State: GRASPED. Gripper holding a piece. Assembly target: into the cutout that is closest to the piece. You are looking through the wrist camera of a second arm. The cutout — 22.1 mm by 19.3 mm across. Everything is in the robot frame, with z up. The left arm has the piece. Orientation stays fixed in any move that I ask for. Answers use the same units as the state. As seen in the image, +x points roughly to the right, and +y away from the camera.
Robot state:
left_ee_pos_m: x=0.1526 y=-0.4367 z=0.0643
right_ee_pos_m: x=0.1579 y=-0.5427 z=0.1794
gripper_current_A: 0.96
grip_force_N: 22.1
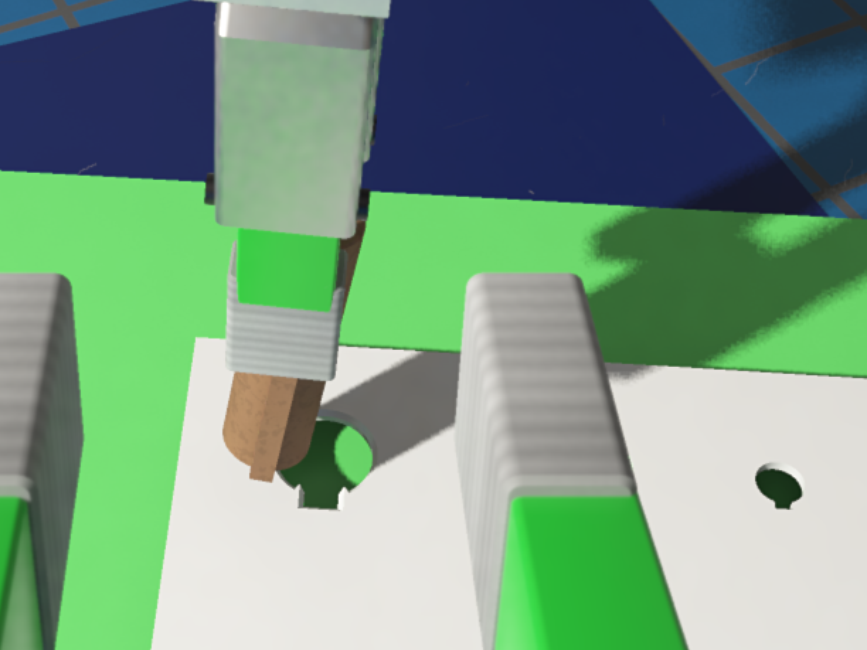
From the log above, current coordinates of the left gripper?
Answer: x=0.1526 y=-0.4367 z=0.0643
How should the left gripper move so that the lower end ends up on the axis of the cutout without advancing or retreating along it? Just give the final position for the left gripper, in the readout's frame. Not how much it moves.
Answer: x=0.1637 y=-0.4302 z=0.0643
